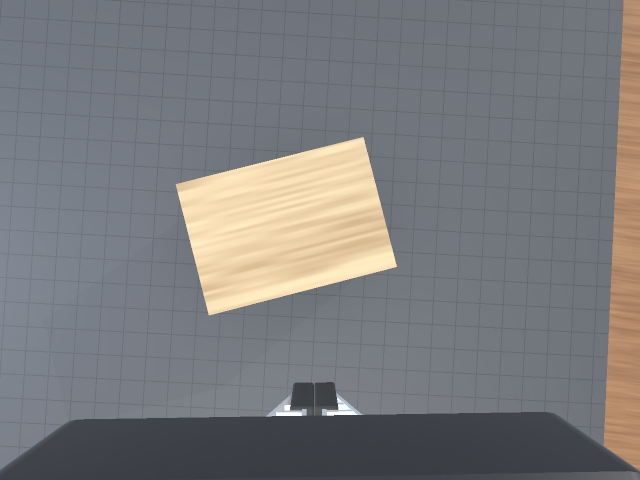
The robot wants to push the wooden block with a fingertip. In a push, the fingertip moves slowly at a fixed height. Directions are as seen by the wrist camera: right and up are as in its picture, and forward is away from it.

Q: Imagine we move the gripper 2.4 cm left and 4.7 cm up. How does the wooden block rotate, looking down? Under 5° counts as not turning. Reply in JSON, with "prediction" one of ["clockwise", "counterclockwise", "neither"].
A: {"prediction": "clockwise"}
